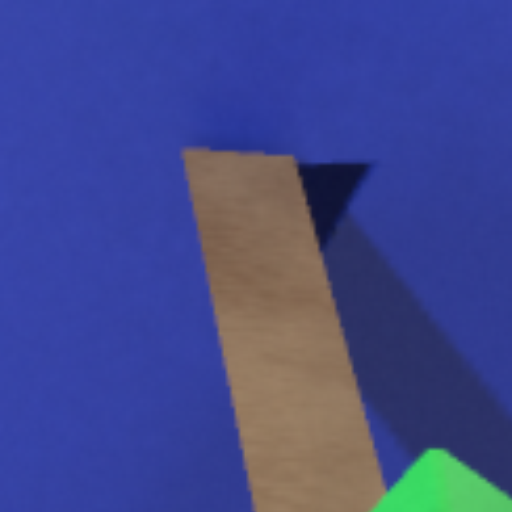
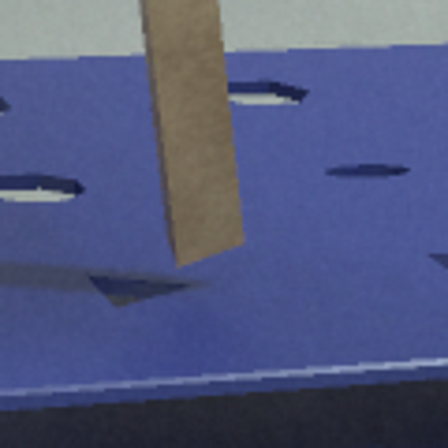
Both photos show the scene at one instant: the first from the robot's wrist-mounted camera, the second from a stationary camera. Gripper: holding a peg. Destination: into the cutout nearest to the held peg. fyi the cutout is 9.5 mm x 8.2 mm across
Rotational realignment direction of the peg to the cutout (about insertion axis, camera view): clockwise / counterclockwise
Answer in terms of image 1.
counterclockwise
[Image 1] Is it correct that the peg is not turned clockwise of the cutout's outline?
No
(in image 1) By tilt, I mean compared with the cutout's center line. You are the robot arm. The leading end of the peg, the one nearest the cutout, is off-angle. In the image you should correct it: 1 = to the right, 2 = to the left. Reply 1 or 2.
1
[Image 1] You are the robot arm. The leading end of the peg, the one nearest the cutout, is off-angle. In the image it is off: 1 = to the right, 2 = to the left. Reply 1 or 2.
2
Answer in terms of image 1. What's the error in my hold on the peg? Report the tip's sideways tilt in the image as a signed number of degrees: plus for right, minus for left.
-8°
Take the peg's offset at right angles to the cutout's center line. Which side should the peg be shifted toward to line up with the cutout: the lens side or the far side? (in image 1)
the far side
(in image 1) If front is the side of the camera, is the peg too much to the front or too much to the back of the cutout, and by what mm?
Too much to the front, 3.1 mm.
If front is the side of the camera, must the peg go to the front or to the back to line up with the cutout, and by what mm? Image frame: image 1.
To the back, 3.1 mm.
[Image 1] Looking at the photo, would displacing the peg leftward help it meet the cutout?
No
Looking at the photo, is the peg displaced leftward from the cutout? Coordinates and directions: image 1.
Yes
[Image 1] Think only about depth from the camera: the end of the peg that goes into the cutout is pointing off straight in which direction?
Toward the camera
